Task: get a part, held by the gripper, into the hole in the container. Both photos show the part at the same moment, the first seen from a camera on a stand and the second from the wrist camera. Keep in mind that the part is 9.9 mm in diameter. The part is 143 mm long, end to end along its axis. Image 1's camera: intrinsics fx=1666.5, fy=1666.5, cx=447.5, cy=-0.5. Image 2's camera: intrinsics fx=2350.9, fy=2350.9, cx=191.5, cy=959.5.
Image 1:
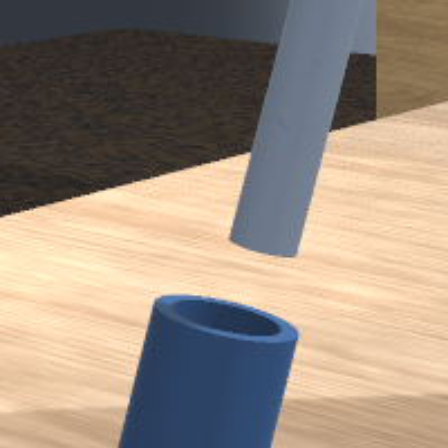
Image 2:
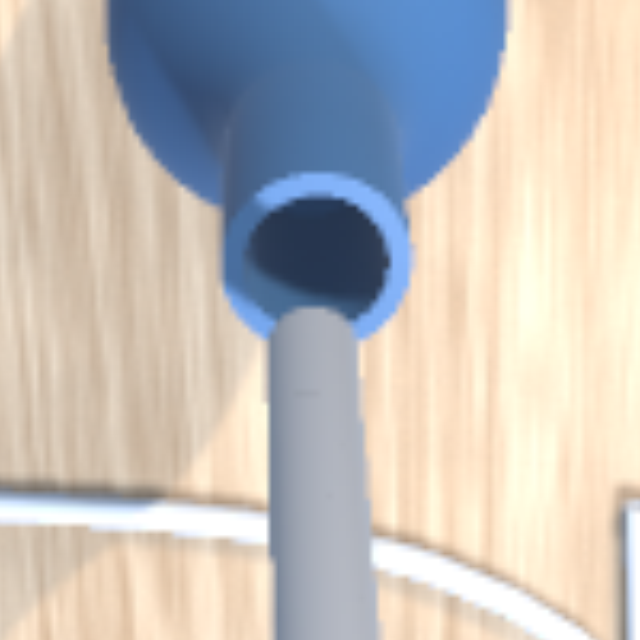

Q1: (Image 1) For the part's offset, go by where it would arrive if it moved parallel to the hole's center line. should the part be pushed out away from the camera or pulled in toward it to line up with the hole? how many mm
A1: pushed out away from the camera, 3.0 mm
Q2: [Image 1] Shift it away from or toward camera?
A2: Away
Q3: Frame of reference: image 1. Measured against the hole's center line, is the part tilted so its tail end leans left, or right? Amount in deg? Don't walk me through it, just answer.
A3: Right, 1°
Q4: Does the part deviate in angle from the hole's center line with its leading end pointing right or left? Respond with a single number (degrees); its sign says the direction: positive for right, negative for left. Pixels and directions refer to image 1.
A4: -1
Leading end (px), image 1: x=262, y=246
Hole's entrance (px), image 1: x=226, y=317
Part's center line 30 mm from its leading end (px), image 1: x=316, y=41
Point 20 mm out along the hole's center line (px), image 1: x=260, y=182
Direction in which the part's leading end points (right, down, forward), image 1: [-0.25, 0.97, 0.02]
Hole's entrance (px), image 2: x=316, y=265
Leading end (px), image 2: x=311, y=348
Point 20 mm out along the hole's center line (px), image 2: x=319, y=353
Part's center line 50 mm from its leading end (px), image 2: x=324, y=614
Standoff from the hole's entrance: 11.7 mm
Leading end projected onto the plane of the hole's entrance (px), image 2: x=309, y=297
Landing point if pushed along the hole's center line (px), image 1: x=242, y=326
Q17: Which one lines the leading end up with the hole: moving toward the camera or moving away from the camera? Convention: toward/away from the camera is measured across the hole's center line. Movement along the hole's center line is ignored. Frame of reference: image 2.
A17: Toward
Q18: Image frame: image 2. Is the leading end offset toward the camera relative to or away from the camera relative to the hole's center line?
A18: Away
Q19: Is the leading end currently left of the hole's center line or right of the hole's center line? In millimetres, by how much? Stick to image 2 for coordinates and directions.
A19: Left, 0.8 mm
